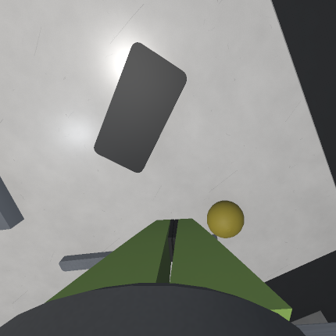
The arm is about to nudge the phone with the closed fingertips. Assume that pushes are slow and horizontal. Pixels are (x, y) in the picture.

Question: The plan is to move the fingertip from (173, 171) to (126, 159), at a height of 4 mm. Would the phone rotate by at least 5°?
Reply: Yes
